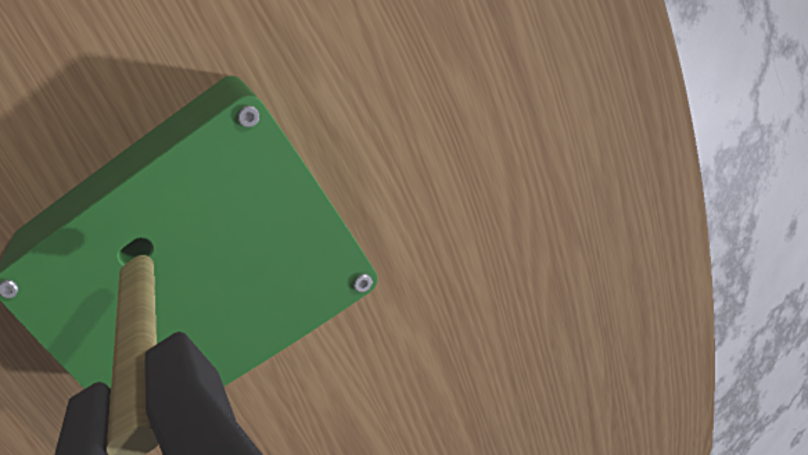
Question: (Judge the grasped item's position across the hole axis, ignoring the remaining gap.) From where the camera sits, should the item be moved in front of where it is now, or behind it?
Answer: behind
